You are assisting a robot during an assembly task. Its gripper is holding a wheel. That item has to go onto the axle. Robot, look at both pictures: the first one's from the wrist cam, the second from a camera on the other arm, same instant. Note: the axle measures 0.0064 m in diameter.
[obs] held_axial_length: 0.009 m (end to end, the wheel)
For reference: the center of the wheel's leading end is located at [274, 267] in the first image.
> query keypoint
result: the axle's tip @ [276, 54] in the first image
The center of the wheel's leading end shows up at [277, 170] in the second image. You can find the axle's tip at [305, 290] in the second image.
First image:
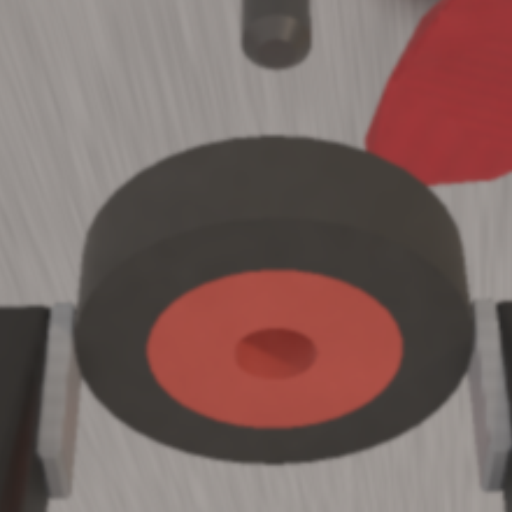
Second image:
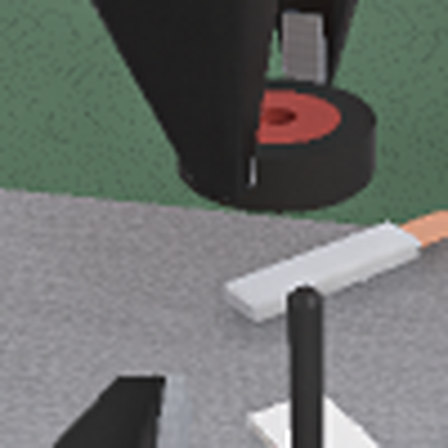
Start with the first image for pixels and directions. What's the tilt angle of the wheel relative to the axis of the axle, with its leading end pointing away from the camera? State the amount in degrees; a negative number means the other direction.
0

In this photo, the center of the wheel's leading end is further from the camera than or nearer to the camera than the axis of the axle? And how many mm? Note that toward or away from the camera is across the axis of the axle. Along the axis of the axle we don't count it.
further, 4.5 mm

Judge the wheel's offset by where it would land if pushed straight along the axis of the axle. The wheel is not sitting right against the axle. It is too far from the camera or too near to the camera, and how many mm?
Too far from the camera, by 4.5 mm.
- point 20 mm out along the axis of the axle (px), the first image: [279, 218]
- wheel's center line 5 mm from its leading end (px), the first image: [274, 313]
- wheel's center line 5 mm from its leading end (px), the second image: [276, 141]
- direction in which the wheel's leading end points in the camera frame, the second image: [-0.06, 0.80, 0.60]
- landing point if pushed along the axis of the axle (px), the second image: [280, 284]
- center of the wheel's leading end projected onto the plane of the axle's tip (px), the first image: [272, 92]

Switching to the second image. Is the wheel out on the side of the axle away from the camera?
Yes

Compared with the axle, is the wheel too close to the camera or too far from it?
Too far

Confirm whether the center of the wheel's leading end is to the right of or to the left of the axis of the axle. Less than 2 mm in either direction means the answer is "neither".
left

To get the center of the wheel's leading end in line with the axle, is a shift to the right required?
yes
